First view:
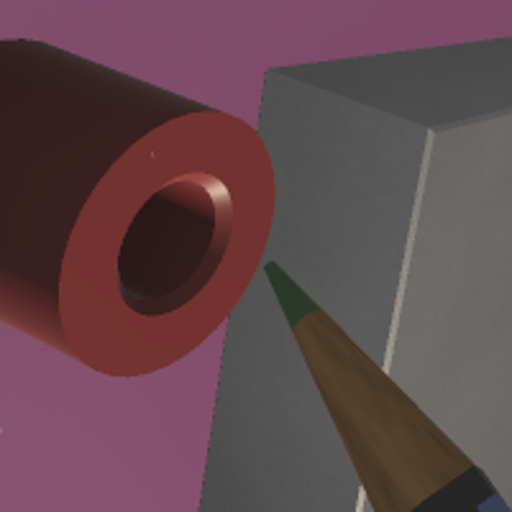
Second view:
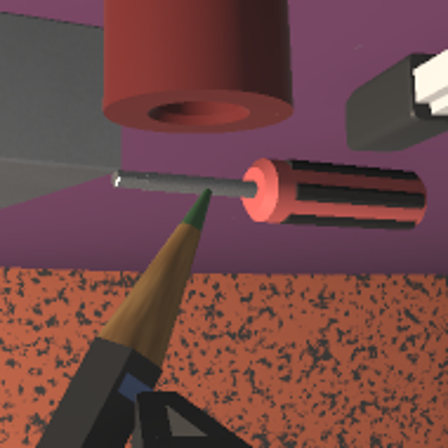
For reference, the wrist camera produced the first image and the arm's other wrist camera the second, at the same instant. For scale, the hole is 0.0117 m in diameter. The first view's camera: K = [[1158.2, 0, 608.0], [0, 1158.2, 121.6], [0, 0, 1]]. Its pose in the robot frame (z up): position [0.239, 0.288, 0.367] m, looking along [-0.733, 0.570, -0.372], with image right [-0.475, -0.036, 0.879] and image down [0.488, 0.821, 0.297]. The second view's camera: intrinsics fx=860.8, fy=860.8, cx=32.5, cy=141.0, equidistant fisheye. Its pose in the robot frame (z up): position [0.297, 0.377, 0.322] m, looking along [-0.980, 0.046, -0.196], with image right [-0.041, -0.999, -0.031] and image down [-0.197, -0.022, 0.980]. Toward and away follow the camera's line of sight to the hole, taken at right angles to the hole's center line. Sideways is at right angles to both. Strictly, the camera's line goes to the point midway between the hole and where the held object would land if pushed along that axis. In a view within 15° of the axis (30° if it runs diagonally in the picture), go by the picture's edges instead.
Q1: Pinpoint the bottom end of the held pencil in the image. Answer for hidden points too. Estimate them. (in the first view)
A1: (268, 264)
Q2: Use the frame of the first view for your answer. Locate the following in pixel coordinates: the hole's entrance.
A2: (177, 244)
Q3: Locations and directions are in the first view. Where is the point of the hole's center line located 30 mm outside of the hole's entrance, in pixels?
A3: (445, 365)
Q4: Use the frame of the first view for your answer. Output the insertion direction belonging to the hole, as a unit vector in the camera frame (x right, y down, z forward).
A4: [-0.88, -0.30, 0.37]
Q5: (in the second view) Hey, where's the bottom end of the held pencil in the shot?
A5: (208, 190)
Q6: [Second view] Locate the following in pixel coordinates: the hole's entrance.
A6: (198, 113)
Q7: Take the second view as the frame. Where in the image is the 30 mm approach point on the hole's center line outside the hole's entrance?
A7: (197, 338)
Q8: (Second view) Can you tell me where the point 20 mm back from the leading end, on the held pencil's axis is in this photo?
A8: (146, 319)
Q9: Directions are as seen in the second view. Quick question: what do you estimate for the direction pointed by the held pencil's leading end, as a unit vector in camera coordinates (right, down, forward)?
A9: [0.47, -0.78, 0.41]
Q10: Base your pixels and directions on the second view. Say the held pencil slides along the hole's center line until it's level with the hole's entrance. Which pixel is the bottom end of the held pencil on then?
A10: (207, 115)
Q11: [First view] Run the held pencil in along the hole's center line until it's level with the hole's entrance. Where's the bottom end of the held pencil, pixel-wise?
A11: (182, 226)
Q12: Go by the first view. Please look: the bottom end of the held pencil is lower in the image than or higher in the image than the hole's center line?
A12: Higher
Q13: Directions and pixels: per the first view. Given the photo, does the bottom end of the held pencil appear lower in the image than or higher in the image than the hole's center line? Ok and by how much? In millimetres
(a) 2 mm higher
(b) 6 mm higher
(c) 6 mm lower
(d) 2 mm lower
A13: a
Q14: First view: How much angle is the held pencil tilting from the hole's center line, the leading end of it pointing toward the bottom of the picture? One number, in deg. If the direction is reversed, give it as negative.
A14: -28
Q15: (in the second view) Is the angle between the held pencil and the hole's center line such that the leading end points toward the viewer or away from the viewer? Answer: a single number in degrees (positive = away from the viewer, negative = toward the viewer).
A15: 21
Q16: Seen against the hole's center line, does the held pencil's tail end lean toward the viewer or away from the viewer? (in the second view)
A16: Toward
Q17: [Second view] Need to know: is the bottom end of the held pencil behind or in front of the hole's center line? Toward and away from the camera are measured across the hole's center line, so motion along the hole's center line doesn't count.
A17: Behind
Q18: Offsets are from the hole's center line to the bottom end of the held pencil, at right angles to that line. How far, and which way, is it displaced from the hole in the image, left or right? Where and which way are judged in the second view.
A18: 1 mm right
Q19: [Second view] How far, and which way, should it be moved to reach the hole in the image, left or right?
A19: 1 mm left
